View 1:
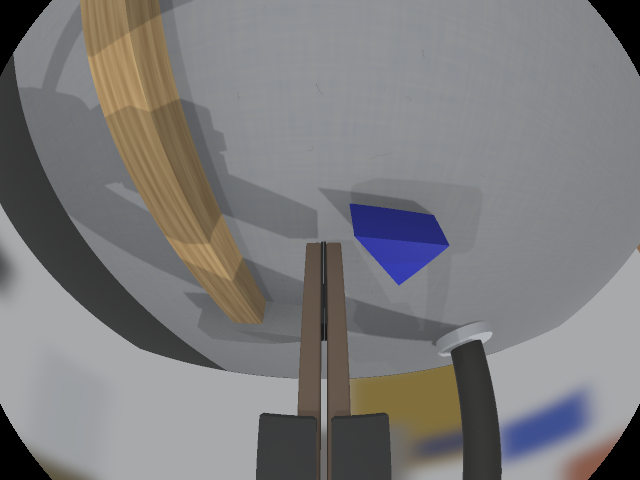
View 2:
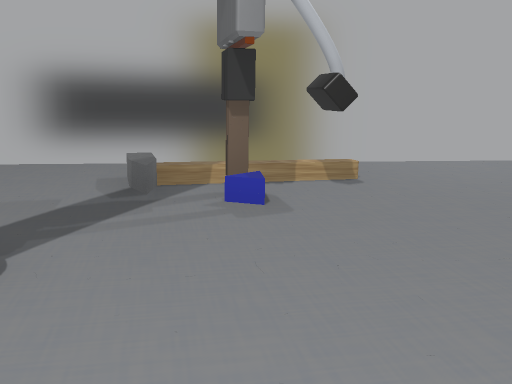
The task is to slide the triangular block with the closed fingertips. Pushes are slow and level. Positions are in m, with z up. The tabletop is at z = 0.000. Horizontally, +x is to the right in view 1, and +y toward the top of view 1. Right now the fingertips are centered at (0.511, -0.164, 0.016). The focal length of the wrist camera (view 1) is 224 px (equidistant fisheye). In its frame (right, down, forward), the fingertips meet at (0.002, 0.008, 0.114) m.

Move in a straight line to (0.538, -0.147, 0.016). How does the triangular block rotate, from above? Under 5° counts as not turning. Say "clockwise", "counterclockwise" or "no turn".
clockwise
